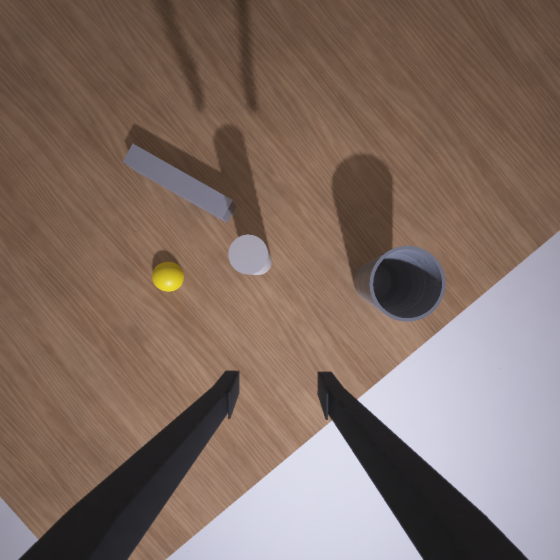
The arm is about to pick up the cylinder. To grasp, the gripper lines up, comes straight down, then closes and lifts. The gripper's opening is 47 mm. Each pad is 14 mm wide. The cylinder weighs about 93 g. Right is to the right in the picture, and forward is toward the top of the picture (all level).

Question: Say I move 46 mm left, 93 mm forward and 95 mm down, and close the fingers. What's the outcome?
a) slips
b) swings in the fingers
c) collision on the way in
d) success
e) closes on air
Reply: c

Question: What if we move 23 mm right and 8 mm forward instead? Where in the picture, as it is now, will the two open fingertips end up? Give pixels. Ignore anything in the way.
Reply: [277, 368] and [354, 369]

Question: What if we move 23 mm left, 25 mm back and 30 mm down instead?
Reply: [216, 396] and [279, 396]

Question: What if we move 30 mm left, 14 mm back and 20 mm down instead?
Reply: [200, 387] and [268, 388]

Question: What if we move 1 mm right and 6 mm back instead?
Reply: [241, 392] and [318, 393]
